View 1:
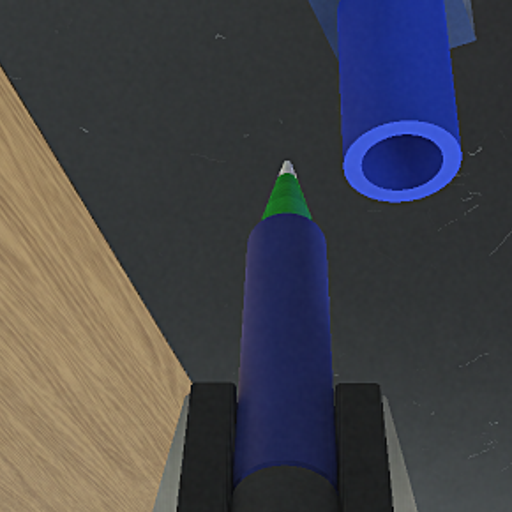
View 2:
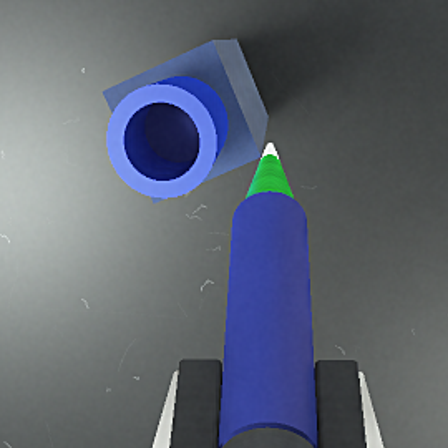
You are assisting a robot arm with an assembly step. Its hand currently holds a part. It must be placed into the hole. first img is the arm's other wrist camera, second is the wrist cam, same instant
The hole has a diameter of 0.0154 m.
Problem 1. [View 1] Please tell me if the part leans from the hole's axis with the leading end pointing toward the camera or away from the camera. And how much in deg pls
away, 21 degrees

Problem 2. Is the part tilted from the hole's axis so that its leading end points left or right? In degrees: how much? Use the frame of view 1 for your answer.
left, 1 degree

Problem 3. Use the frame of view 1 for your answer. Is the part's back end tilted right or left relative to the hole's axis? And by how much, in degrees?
right, 1 degree

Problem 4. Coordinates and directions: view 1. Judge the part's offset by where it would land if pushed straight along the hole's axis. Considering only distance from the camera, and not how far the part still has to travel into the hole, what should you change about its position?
Move it farther from the camera

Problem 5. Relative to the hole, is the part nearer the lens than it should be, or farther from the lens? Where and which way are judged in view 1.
Nearer
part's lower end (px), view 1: (287, 163)
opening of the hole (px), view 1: (402, 163)
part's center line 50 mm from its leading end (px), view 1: (286, 318)
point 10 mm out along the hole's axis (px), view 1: (405, 204)
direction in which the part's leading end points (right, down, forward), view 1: [0.02, -0.67, 0.75]
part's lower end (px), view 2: (270, 145)
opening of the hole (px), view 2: (161, 142)
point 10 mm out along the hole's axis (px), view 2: (155, 147)
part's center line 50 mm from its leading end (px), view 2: (269, 290)
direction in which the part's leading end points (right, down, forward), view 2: [0.02, -0.67, 0.75]
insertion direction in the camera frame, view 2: [0.03, -0.36, 0.93]
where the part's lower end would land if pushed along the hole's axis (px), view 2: (270, 145)
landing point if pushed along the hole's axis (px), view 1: (287, 162)
